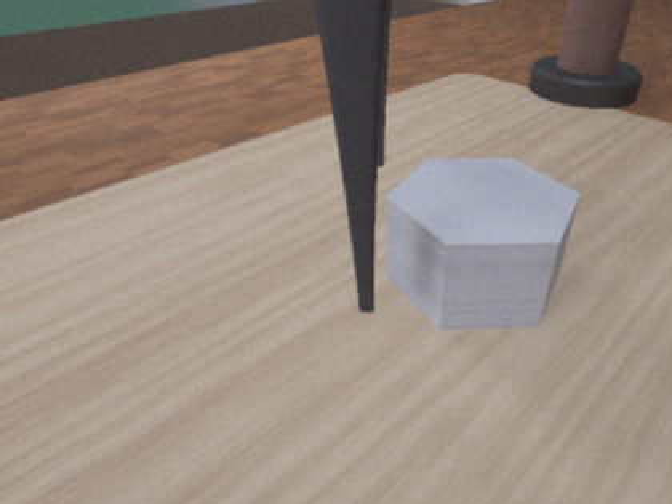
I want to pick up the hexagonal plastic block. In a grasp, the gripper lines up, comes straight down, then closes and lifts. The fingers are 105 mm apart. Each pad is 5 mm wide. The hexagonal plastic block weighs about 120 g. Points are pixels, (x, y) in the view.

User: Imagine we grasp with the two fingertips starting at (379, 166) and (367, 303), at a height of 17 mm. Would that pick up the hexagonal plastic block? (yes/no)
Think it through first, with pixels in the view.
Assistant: Way in: clear.
Between the pads: nothing. They close 3 mm to the side of it.
Answer: no
